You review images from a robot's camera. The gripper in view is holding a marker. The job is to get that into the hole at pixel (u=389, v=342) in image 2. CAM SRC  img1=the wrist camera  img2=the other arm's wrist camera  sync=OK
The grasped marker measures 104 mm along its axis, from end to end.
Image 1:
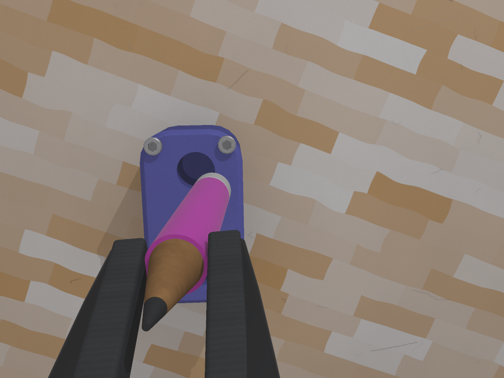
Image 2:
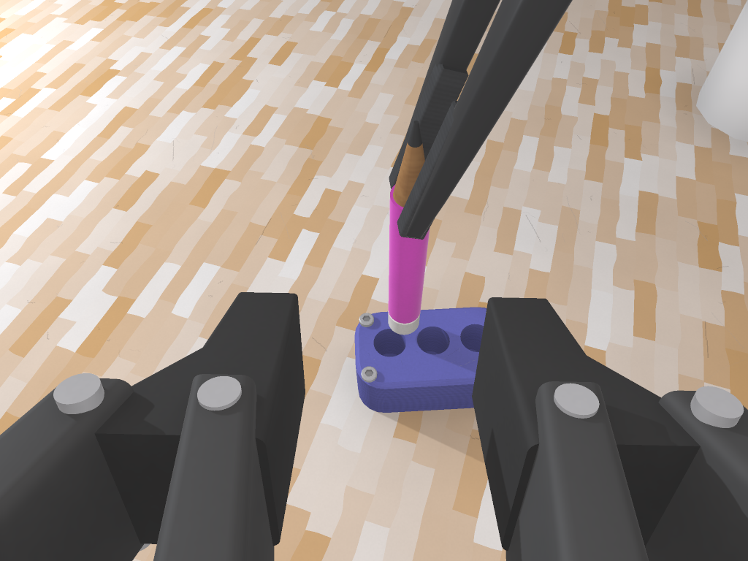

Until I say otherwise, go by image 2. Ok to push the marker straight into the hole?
No. Tilt the marker's back end 3° farther from the camera, pivoting on its leading end. Shift the marker 5.6 mm left and 6.6 mm closer to the camera. Then slide it straight in.
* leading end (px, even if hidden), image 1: (212, 190)
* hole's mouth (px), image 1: (195, 171)
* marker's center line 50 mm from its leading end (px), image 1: (193, 228)
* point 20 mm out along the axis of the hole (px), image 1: (191, 180)
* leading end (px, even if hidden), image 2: (403, 322)
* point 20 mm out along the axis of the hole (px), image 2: (389, 316)
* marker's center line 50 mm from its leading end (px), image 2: (408, 249)
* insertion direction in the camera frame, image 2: [0.02, 0.61, 0.79]
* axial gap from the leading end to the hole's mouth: 5.7 mm
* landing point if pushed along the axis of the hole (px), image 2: (403, 329)
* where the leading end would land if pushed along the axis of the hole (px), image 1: (213, 187)
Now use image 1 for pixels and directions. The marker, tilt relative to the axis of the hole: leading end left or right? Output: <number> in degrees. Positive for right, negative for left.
+3
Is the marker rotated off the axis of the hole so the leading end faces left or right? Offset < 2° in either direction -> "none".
right
